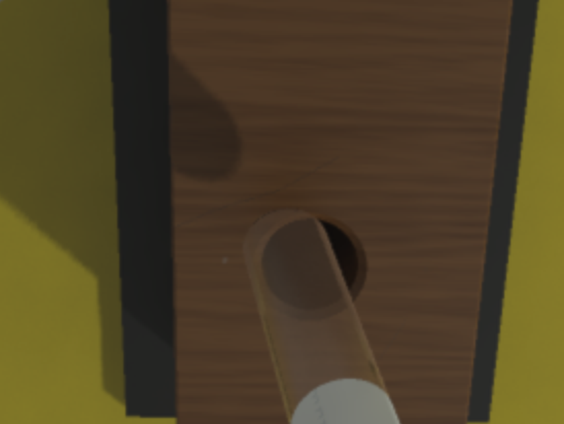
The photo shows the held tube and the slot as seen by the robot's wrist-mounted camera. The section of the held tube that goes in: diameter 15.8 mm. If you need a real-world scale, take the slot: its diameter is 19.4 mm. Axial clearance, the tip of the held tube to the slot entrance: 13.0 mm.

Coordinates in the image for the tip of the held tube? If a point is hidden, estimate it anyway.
(284, 244)
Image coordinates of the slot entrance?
(310, 267)
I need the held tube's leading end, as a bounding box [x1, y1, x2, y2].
[246, 209, 322, 277]
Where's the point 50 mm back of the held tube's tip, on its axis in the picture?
(335, 398)
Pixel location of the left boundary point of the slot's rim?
(261, 270)
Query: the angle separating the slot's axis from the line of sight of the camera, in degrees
21°
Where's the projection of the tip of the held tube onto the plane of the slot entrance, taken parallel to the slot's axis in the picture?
(283, 221)
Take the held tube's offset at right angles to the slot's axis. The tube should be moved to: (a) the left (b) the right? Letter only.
b
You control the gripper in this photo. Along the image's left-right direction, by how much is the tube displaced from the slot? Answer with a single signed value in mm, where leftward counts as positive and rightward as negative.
+5 mm
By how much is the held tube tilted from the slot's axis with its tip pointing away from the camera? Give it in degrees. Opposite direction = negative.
-9
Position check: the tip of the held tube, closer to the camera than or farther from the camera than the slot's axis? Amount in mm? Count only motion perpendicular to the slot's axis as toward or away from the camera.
Closer, 10 mm
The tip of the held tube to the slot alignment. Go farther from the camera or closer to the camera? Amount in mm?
Farther, 10 mm
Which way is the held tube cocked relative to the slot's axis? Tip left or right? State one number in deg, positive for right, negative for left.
-7
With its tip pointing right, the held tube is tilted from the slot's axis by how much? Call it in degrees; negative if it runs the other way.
-7
